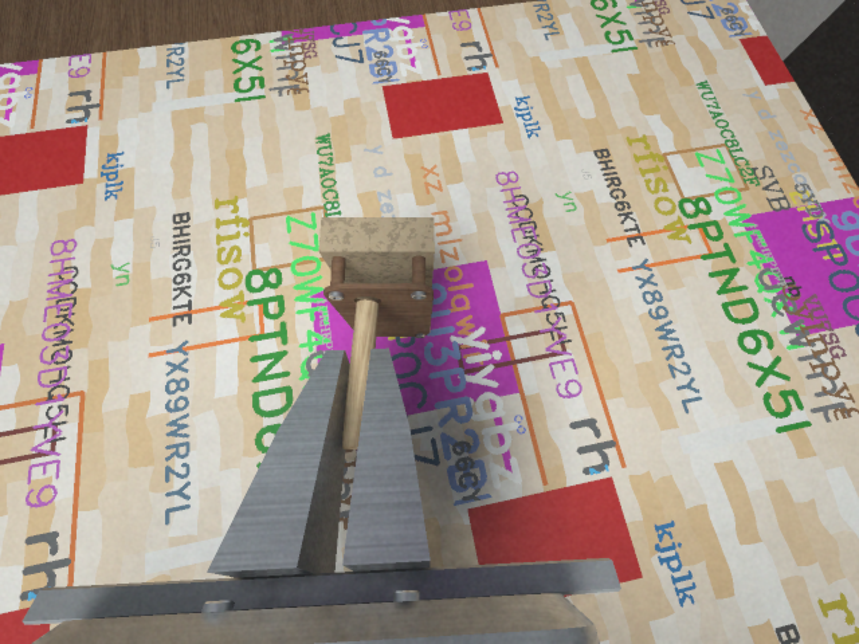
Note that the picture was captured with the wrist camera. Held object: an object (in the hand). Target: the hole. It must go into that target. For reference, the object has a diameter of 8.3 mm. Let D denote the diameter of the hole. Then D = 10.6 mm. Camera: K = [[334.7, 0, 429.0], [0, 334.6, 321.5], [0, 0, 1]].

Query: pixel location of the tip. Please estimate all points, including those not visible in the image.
(368, 302)
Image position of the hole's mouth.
(367, 301)
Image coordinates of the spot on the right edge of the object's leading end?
(376, 302)
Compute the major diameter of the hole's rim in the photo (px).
28
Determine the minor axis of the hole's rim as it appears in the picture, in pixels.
8
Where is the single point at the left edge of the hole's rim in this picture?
(353, 300)
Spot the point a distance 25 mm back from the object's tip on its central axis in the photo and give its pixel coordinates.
(361, 368)
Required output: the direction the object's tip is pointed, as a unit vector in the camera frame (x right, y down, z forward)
[0.03, -0.94, 0.35]
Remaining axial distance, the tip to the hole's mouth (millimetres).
2 mm
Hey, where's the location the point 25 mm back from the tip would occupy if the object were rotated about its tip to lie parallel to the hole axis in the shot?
(365, 369)
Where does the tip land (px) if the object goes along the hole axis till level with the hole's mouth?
(368, 296)
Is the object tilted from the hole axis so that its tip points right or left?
Right
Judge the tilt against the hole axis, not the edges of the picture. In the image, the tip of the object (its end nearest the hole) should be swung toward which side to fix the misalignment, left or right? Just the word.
left
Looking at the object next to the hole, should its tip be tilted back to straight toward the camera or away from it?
Its tip should be tilted back toward the camera.
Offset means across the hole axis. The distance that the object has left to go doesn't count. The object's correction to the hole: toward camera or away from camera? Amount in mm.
Away from camera, 5 mm.
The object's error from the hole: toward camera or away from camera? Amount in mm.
Toward camera, 5 mm.
